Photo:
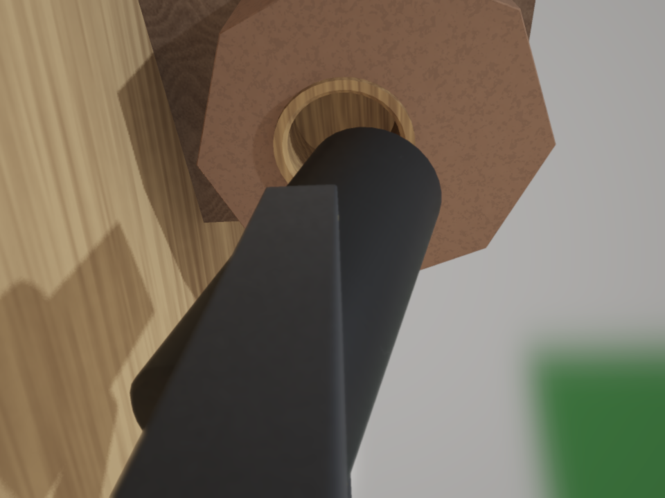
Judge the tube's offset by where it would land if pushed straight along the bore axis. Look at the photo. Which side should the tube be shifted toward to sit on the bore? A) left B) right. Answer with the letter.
A

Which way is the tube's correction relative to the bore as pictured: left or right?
Left

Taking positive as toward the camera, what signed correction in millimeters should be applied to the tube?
-6.8 mm

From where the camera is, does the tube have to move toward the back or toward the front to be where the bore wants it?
back

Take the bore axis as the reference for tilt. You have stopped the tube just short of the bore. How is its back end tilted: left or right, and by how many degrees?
Left, 18°
